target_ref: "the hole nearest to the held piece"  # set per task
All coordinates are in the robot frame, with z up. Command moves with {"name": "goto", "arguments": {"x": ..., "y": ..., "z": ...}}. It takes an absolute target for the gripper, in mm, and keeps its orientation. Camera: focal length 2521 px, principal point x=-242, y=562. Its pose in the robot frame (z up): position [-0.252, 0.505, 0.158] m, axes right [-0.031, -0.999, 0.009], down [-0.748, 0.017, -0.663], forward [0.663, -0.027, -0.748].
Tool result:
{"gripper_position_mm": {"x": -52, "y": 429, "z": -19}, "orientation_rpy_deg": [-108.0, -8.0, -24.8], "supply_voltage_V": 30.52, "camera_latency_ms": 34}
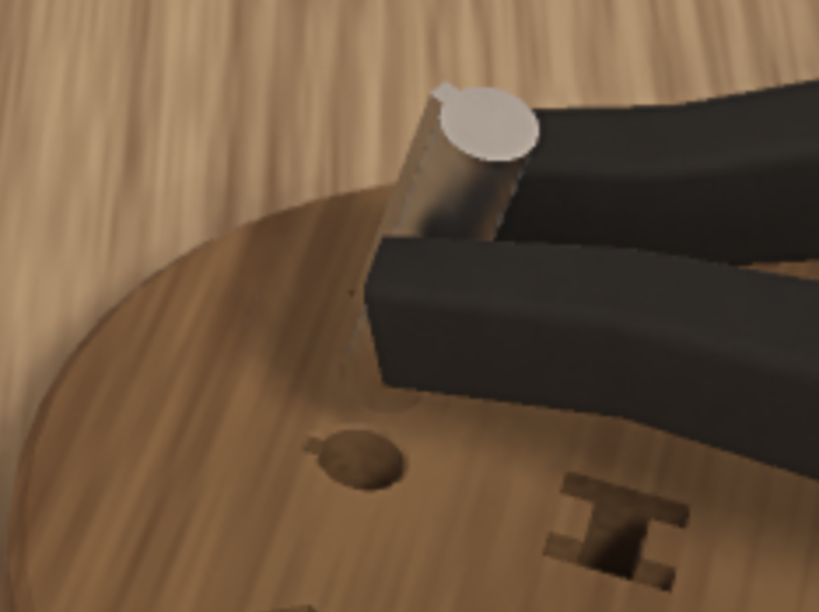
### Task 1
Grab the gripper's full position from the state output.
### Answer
{"x": -52, "y": 429, "z": -19}

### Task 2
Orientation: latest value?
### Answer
[-108.0, -8.0, -24.8]

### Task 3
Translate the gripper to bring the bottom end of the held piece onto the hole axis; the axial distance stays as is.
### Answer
{"name": "goto", "arguments": {"x": -52, "y": 429, "z": -19}}

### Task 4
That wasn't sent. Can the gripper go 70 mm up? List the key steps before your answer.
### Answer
Now at {"x": -52, "y": 429, "z": -19}
Move by {"x": 0, "y": 0, "z": 70}
x: -52 + 0 = -52
y: 429 + 0 = 429
z: -19 + 70 = 51
Answer: {"name": "goto", "arguments": {"x": -52, "y": 429, "z": 51}}
